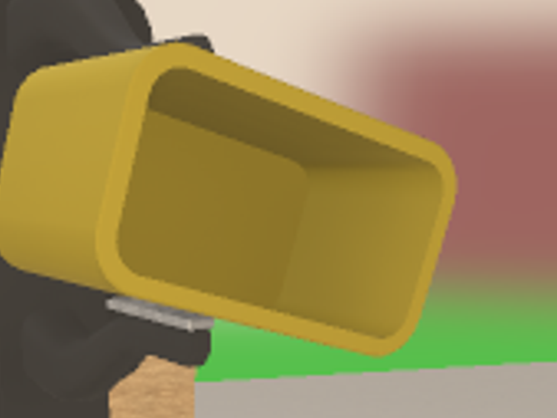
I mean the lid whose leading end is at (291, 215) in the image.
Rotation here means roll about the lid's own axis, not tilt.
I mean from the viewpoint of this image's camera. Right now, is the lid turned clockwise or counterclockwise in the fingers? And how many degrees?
clockwise, 16°
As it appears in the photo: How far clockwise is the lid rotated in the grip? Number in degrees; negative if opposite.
16
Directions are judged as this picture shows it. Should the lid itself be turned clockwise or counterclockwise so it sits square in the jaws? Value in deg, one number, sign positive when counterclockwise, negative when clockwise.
16
